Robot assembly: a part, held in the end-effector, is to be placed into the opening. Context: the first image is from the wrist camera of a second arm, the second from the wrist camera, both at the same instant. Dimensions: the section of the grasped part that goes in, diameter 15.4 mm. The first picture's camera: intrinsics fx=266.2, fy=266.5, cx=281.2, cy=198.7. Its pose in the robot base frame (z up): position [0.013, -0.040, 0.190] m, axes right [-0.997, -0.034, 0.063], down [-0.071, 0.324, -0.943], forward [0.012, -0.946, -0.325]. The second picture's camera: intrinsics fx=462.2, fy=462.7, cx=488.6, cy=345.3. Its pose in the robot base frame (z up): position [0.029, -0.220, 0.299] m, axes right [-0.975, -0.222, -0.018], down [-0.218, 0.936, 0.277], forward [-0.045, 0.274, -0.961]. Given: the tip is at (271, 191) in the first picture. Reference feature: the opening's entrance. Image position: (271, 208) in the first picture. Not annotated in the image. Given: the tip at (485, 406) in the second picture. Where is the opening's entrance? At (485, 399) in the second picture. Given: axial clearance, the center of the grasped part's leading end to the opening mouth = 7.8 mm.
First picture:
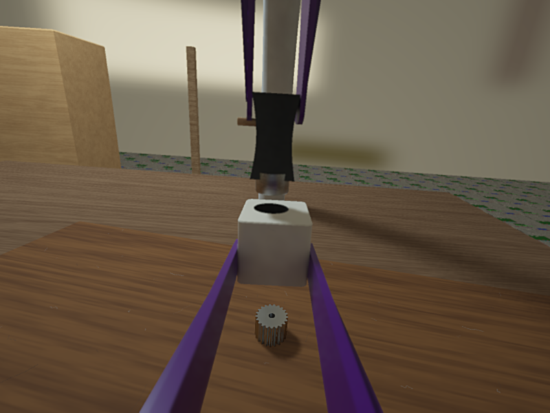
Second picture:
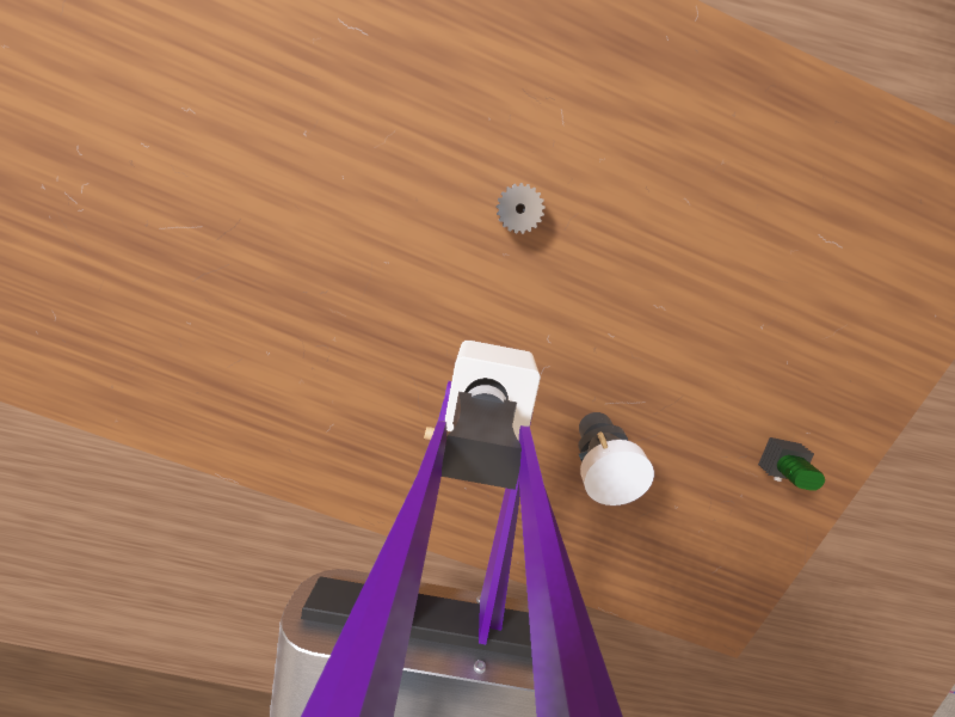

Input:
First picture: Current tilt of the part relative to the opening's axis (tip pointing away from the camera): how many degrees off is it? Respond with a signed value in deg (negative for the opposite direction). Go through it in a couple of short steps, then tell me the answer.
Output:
If it were straight, the part would be seen about 76° from end-on
It's seen about 76° from end-on
Its back end leans 76 - 76 = 0°
So: 0
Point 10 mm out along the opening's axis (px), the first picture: (272, 187)
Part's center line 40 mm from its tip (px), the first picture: (276, 99)
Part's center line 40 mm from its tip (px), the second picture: (481, 459)
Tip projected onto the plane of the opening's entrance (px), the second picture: (485, 398)
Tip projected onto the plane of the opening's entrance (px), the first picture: (271, 207)
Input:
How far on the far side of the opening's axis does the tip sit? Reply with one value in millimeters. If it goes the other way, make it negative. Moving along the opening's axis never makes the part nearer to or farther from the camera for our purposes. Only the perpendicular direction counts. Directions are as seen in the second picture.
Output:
-0.5
